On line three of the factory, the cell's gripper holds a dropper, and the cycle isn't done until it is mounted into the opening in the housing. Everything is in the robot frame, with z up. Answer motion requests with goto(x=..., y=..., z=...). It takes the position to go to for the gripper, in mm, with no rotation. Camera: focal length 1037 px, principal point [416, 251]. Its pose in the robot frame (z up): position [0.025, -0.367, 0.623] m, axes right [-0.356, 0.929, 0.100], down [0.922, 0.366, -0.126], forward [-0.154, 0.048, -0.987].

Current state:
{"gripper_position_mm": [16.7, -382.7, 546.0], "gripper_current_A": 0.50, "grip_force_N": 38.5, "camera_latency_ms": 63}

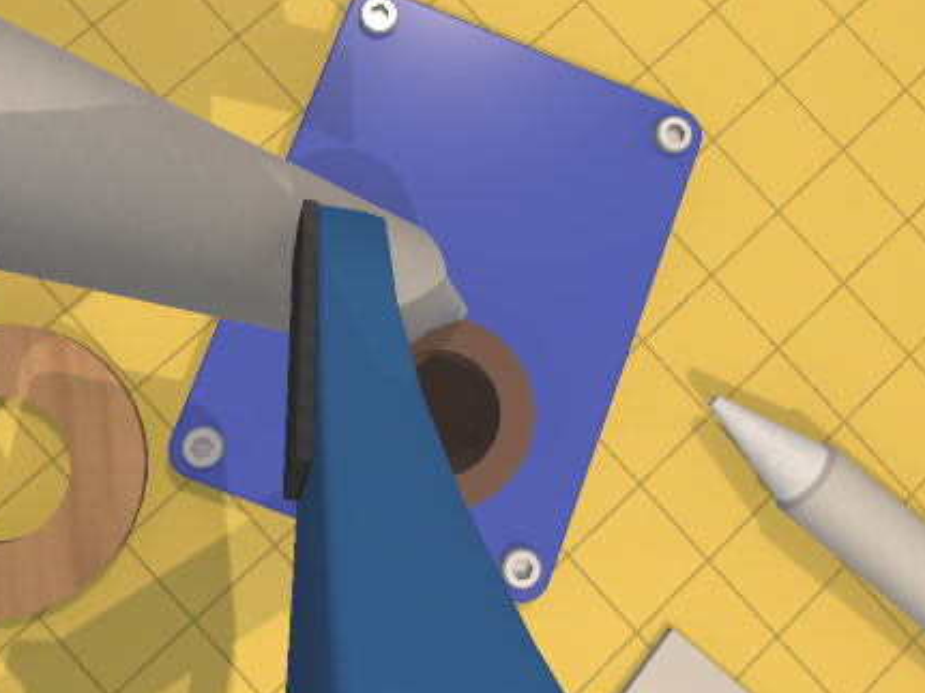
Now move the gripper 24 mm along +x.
goto(x=40.7, y=-382.7, z=546.0)

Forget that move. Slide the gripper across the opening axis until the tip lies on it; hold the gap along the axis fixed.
goto(x=29.0, y=-380.3, z=546.0)
